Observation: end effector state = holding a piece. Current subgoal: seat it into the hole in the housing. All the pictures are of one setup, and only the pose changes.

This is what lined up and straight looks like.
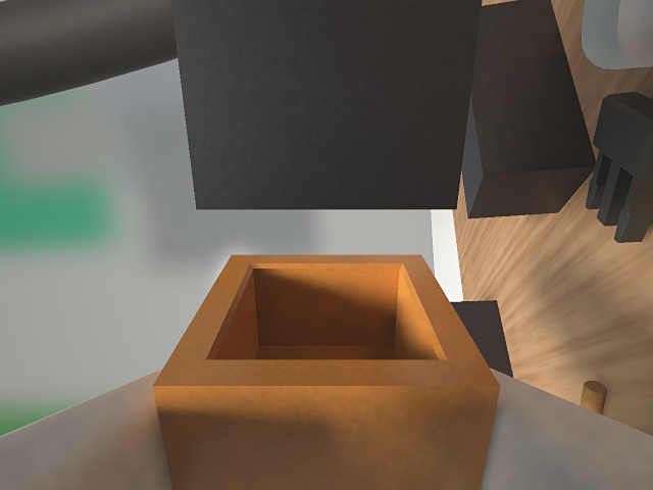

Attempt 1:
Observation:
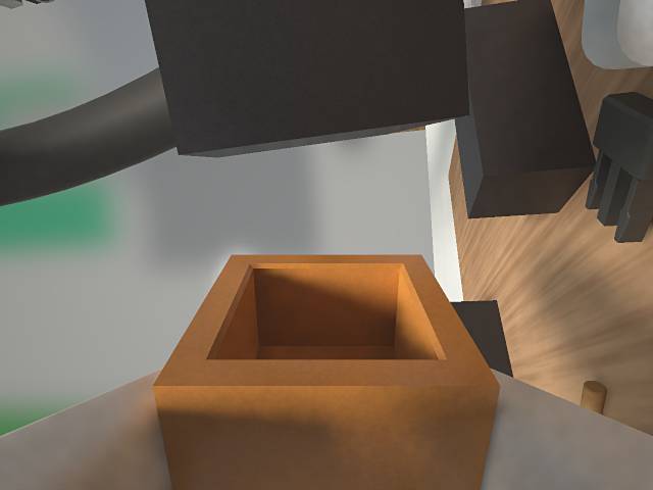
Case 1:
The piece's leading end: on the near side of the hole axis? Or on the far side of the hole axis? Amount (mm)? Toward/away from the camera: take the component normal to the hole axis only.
4 mm to the near side
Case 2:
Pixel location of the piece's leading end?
[313, 141]
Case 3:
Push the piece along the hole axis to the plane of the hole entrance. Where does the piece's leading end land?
[315, 310]
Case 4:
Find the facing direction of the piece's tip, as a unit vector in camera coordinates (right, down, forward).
[0.14, 0.96, 0.23]

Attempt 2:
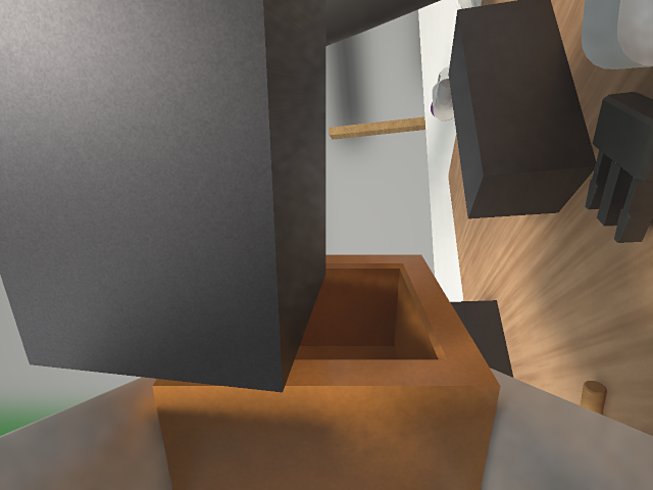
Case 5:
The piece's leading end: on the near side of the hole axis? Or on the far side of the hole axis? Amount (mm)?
7 mm to the near side
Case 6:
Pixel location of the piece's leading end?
[208, 309]
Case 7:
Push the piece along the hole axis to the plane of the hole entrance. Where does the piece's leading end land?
[211, 329]
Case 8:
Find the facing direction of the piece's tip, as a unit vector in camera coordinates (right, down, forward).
[0.00, 0.94, 0.35]

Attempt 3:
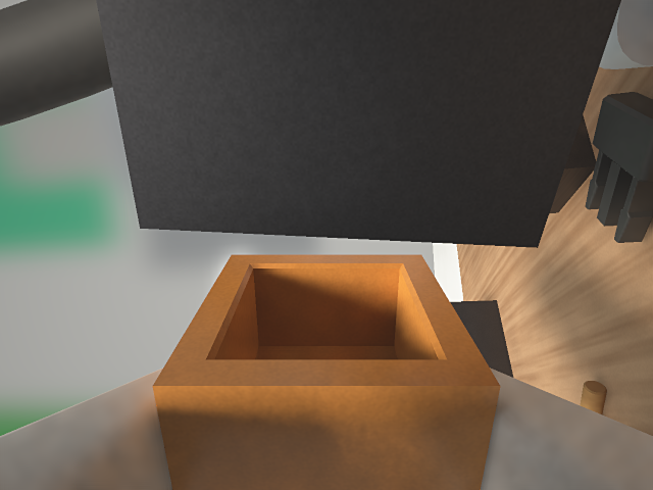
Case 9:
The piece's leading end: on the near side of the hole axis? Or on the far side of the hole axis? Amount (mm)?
20 mm to the near side
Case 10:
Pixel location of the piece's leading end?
[337, 176]
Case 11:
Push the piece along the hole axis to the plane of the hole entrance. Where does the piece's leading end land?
[335, 360]
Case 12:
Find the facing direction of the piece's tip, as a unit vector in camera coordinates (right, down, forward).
[-0.05, 0.88, 0.46]

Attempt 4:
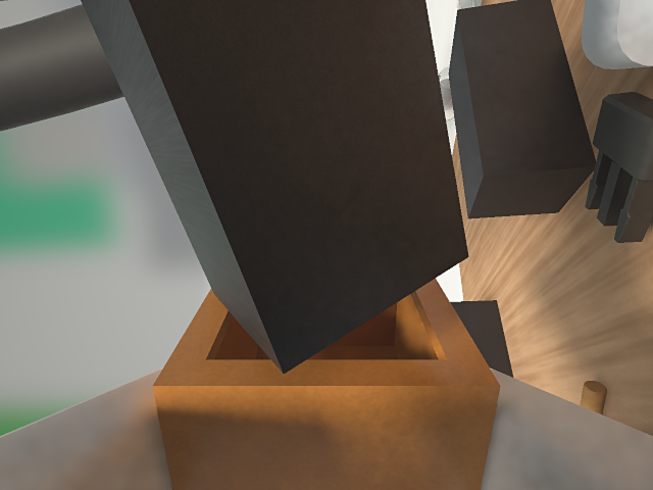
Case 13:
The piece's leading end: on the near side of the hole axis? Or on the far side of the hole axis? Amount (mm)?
4 mm to the near side
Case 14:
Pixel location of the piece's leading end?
[327, 277]
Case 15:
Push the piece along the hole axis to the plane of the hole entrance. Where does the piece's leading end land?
[327, 309]
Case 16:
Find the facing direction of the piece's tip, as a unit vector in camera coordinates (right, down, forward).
[0.28, 0.89, 0.36]

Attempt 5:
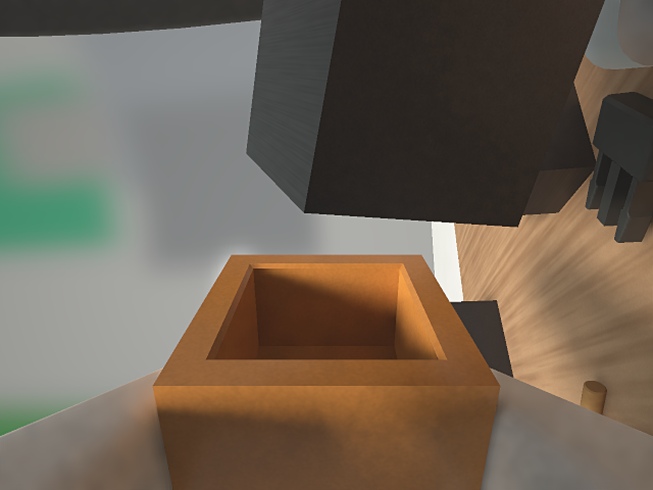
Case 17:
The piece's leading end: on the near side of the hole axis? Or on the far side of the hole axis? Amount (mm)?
1 mm to the near side
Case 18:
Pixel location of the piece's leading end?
[366, 186]
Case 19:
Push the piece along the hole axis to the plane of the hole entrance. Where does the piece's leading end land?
[362, 305]
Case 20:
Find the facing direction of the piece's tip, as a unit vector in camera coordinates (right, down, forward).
[-0.19, 0.92, 0.35]

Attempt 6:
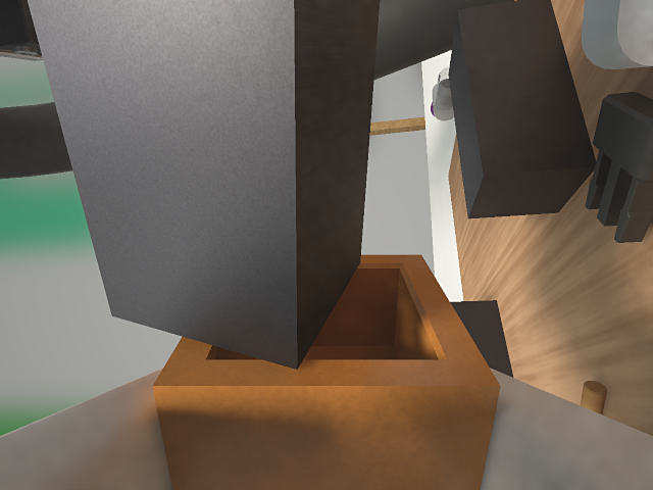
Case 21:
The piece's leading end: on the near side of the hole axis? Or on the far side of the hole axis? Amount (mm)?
3 mm to the far side
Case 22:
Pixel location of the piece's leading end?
[251, 286]
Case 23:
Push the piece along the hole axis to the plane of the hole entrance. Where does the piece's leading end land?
[252, 297]
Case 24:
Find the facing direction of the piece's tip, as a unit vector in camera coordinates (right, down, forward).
[-0.03, 0.89, 0.45]

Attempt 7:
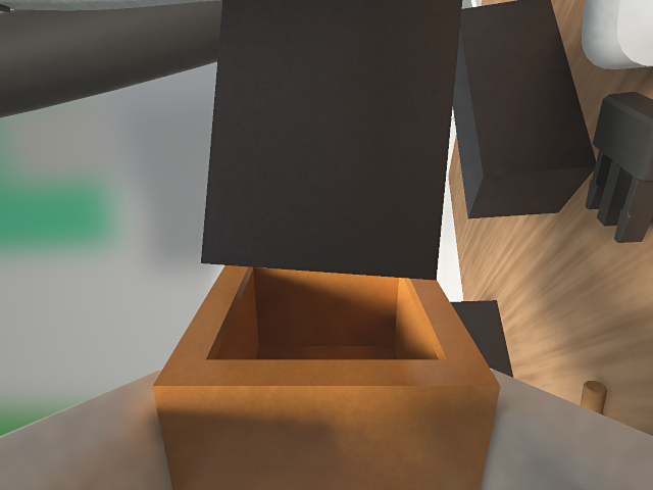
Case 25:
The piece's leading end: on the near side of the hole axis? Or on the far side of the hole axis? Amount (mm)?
0 mm
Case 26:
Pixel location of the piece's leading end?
[308, 263]
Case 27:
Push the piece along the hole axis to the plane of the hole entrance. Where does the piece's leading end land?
[309, 301]
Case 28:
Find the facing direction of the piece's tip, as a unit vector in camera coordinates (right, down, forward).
[-0.09, 1.00, 0.02]
